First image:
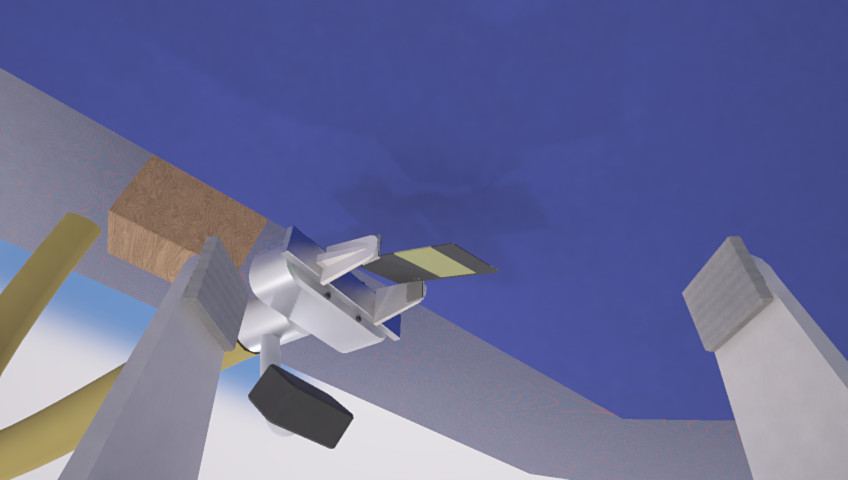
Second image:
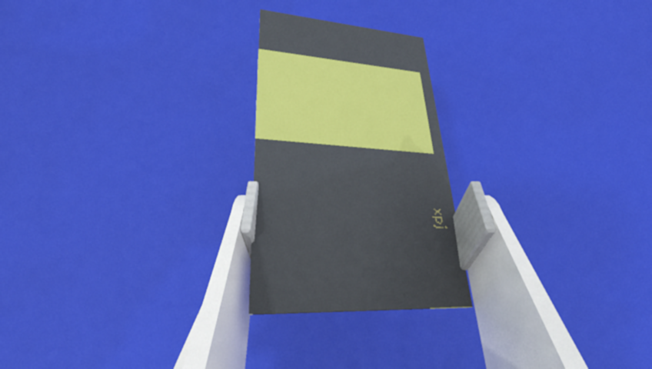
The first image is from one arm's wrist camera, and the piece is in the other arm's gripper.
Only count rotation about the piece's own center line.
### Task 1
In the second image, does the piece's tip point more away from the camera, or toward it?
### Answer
away

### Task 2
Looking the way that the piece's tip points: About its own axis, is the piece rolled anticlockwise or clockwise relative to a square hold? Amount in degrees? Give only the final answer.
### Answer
14° clockwise

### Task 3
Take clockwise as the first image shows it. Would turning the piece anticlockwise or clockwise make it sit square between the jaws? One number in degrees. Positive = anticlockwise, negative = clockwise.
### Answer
-14

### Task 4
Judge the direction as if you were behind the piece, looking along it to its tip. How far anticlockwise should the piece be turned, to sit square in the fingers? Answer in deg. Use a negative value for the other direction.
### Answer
+14
